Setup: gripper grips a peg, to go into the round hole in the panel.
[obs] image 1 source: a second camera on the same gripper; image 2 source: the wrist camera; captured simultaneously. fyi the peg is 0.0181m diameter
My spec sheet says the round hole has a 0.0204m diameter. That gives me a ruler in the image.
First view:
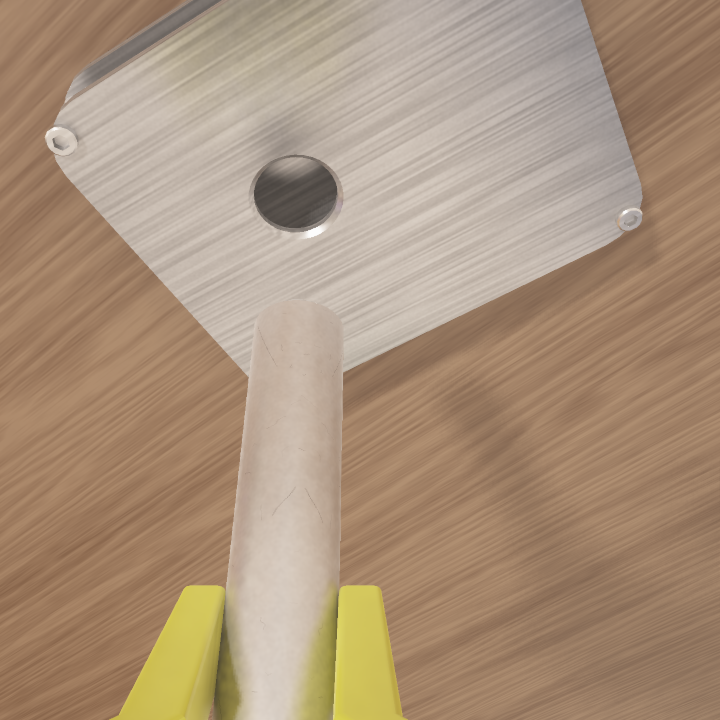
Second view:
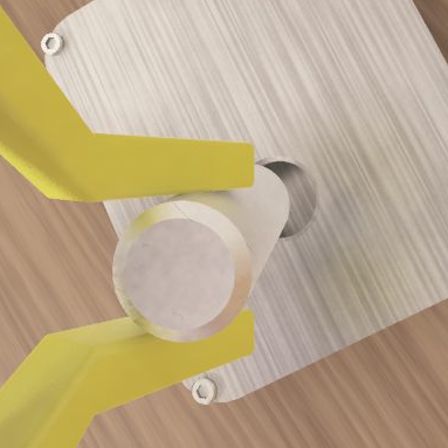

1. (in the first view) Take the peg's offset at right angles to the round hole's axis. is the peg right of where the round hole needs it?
no
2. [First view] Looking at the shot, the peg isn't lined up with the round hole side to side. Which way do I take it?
Right
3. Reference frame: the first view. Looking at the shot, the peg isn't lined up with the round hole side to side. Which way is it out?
Left
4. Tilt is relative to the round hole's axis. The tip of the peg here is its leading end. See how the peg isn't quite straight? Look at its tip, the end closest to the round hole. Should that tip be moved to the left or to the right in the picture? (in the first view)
Left
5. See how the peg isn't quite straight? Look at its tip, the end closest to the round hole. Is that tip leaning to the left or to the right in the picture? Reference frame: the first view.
Right
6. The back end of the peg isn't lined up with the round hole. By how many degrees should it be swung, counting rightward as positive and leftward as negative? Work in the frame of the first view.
+6.7°
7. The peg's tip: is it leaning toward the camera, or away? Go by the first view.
toward
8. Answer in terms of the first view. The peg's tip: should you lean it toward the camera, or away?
away
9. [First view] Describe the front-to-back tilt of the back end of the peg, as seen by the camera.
Leaning away from the camera
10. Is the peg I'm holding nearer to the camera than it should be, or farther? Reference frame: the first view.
It's farther than it should be.
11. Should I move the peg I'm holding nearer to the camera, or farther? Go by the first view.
I should move it nearer.
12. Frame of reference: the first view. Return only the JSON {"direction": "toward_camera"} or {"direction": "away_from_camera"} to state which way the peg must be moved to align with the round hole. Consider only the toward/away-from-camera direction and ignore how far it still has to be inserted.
{"direction": "toward_camera"}
